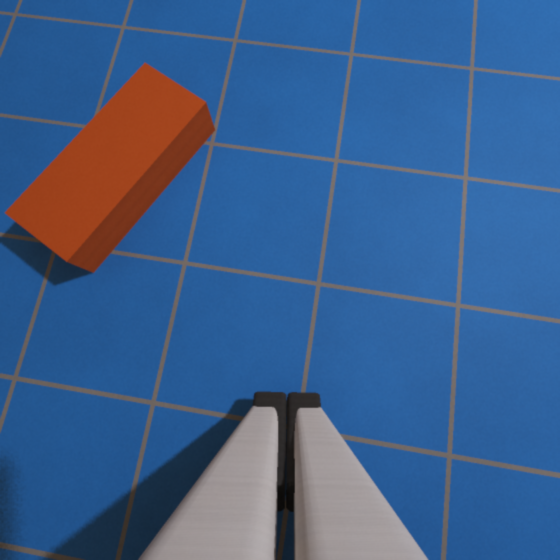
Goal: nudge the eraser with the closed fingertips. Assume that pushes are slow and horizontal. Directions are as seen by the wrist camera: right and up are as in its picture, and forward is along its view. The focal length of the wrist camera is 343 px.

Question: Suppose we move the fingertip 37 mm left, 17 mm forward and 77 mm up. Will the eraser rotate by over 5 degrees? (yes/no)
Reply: yes

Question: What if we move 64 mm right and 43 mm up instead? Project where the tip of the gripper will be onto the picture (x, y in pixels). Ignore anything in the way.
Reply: (531, 241)

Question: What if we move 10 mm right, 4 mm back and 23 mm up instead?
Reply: (325, 319)

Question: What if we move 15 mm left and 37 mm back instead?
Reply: (189, 493)
